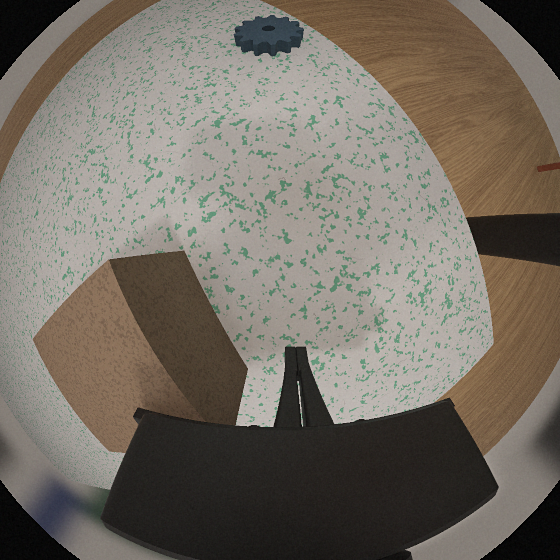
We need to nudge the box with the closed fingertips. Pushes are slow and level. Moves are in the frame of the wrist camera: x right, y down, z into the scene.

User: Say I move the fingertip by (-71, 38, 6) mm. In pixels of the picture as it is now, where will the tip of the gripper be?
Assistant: (186, 395)

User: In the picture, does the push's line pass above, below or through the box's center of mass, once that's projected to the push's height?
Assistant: Below it

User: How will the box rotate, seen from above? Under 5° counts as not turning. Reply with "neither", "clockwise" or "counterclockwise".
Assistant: clockwise
